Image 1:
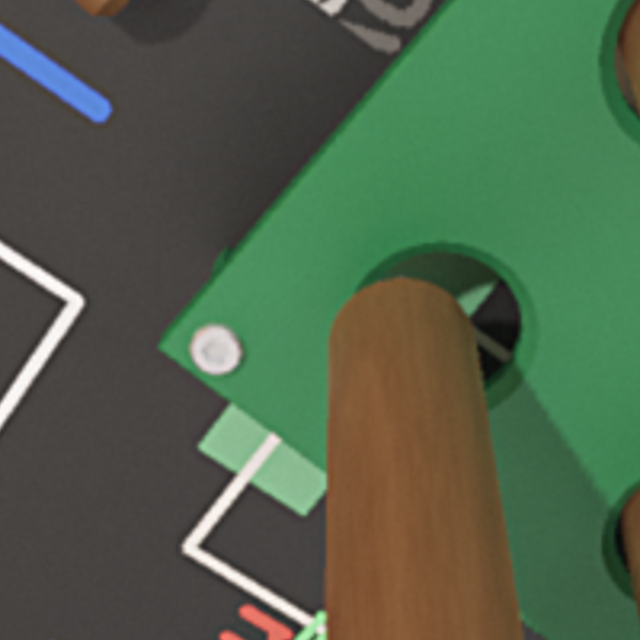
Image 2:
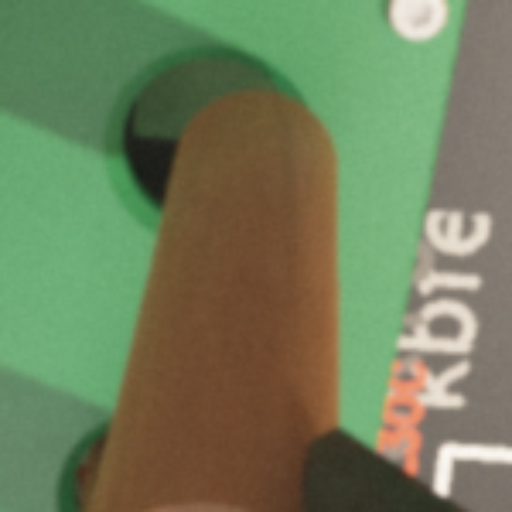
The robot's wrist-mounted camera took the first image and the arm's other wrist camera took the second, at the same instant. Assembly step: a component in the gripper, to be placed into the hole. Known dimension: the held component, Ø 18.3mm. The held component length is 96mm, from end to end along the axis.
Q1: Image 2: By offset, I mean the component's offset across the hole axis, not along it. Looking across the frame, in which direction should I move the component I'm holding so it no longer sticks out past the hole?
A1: To the left.

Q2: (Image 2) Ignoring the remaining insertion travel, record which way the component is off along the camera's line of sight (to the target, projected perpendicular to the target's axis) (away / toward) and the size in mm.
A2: Toward, 1 mm

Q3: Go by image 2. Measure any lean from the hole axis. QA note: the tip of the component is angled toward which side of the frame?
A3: Right

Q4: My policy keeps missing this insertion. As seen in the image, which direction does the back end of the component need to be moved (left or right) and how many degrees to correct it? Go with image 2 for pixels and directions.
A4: Right, 2 degrees

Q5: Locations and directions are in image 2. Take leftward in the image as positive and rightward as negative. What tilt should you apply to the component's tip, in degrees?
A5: 2°
